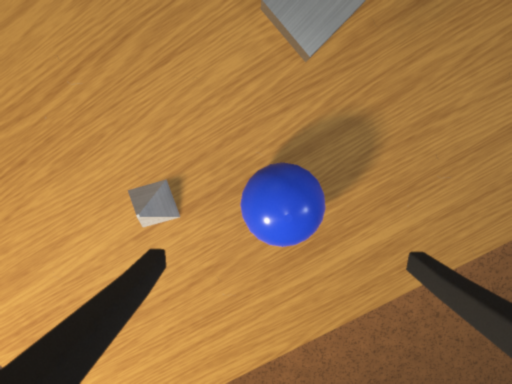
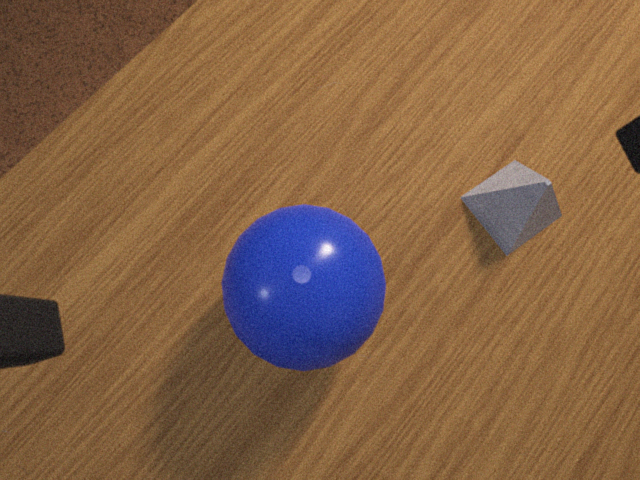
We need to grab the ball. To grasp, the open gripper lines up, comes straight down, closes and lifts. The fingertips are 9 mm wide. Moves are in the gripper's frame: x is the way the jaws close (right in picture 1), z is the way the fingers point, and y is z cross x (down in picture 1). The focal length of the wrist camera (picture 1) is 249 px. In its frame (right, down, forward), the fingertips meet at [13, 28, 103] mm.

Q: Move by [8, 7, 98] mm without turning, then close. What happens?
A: It's held firmly, and lifts cleanly.

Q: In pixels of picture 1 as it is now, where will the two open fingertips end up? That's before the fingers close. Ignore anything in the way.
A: [218, 206] and [342, 207]

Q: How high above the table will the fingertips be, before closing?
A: 43 mm
